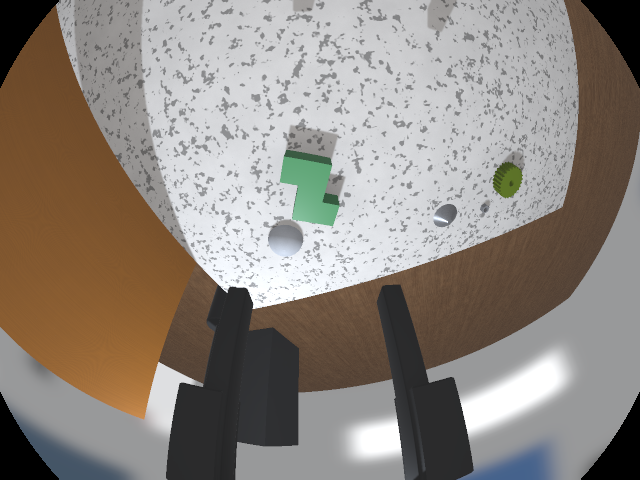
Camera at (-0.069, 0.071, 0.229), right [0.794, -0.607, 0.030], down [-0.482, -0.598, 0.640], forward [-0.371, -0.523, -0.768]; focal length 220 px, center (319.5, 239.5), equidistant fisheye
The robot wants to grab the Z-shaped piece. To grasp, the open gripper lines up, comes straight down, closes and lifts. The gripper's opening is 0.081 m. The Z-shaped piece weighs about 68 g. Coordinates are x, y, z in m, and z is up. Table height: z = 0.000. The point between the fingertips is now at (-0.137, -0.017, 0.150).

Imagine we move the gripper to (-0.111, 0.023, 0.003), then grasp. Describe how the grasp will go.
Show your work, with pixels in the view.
Open fingertips: (270, 149) and (347, 148)
Their height above the table: 0.003 m
Way in: clear.
The fingers overlap it by 0.021 m from their tips.
They meet a corner or a slope.
That's too steep for friction to hold.
Answer: It slips out as the fingers close.
